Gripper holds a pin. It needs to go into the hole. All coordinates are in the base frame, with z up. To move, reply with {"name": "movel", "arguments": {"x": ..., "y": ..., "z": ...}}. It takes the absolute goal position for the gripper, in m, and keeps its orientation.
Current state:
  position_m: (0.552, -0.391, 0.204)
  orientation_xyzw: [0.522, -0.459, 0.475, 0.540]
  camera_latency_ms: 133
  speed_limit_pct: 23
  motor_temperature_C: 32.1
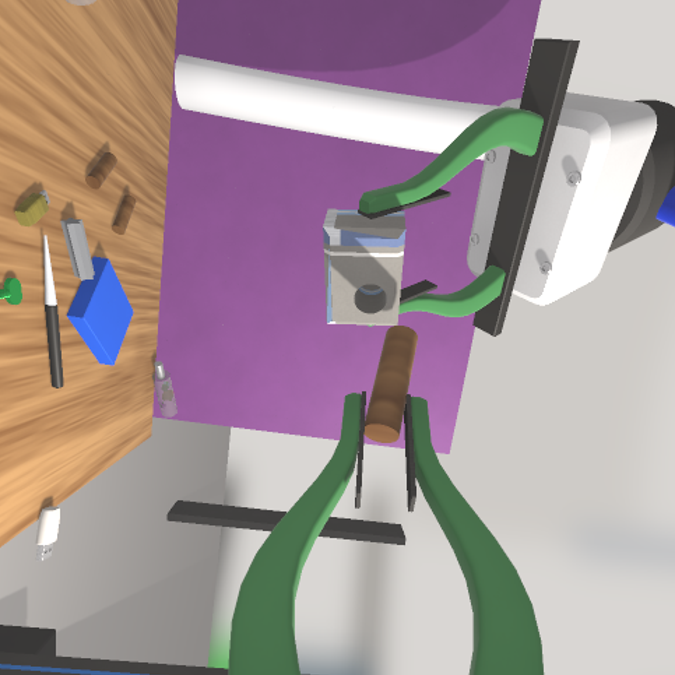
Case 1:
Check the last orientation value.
[0.522, -0.459, 0.475, 0.540]
